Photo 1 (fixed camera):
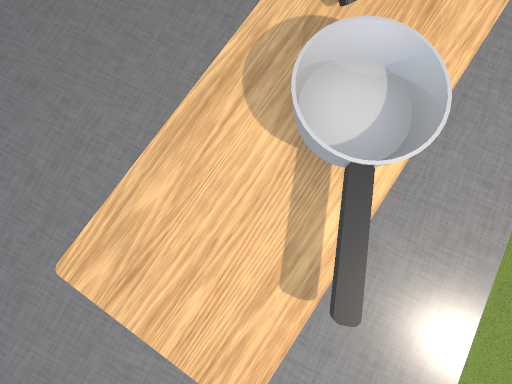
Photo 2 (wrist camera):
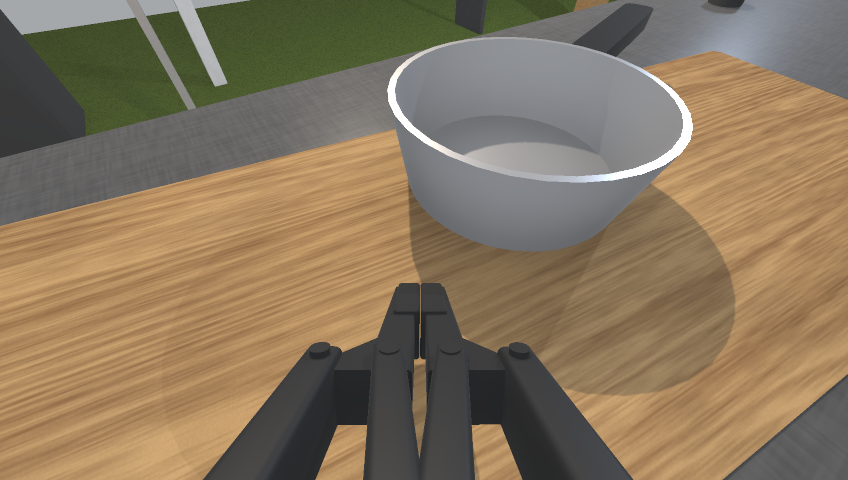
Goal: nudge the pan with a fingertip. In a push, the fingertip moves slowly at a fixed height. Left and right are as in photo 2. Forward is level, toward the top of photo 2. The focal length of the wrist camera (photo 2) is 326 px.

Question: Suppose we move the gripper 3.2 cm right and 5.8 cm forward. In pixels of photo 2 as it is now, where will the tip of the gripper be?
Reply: [488, 196]

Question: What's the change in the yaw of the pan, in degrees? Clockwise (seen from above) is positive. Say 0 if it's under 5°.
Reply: 0

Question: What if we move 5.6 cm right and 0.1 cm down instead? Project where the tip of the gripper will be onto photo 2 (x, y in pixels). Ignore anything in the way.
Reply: [572, 305]
